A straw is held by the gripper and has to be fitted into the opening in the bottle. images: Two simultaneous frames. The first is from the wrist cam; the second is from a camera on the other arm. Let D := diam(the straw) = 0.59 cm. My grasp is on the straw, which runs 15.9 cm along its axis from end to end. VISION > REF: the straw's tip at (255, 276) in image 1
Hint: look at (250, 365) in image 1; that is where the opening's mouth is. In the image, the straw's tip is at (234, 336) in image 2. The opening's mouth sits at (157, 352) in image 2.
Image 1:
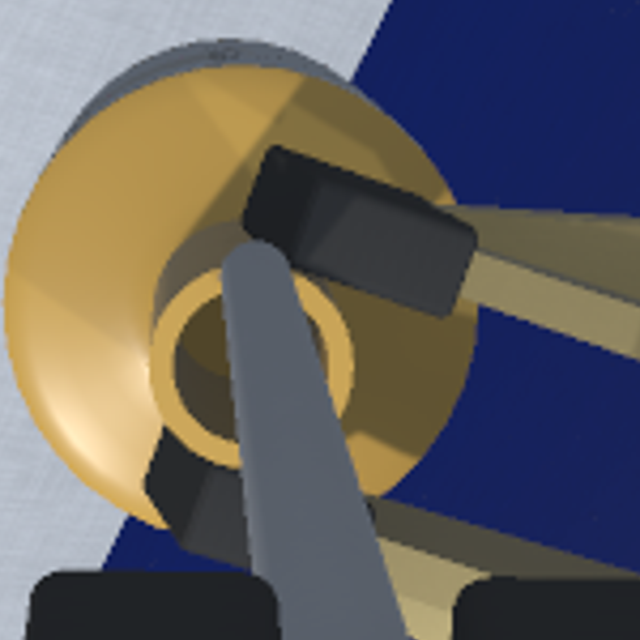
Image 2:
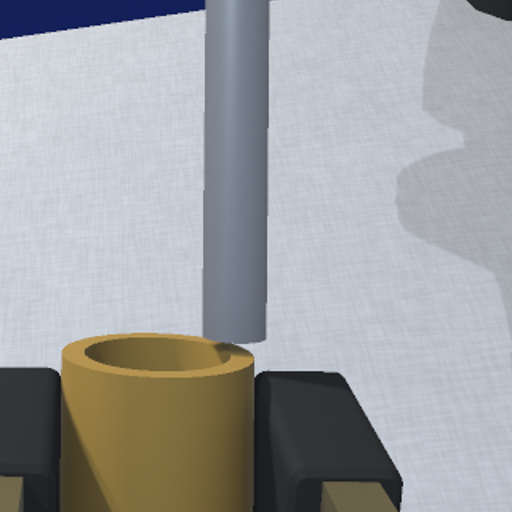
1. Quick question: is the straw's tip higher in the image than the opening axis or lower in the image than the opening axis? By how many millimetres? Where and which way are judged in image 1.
7.7 mm higher
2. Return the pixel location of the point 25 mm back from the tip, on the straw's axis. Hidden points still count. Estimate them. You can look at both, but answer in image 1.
(265, 324)
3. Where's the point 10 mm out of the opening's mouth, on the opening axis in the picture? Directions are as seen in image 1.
(254, 388)
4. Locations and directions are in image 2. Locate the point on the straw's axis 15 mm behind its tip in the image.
(235, 175)
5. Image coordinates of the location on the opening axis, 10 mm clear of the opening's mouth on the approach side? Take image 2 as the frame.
(158, 242)
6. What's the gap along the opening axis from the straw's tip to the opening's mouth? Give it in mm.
1.1 mm
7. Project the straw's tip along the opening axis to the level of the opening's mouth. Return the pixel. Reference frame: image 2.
(233, 348)
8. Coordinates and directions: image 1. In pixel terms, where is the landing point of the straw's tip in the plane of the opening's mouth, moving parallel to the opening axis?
(255, 274)
